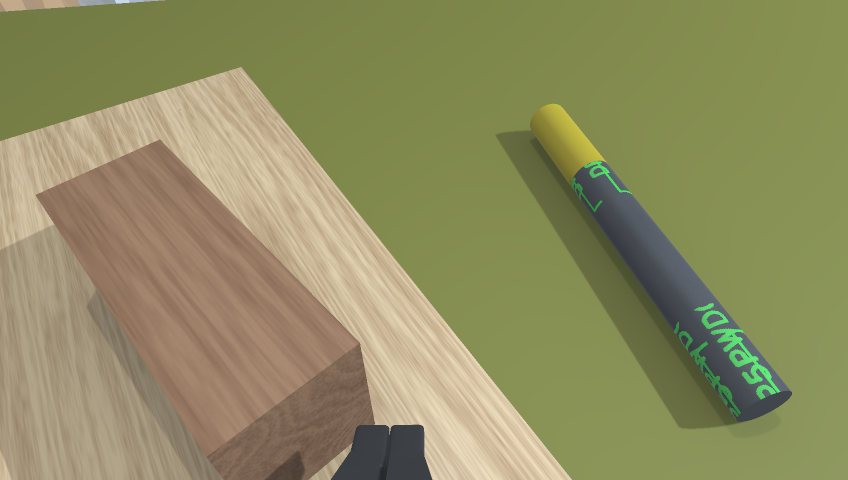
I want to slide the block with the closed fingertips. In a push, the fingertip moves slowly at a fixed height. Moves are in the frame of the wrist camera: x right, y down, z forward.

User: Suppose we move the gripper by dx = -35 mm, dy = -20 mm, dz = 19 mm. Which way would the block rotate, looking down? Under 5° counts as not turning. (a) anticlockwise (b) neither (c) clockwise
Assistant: b

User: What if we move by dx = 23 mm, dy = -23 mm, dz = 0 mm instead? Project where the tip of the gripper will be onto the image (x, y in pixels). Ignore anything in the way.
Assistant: (489, 358)

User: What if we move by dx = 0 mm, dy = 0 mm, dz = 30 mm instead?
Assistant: (397, 418)
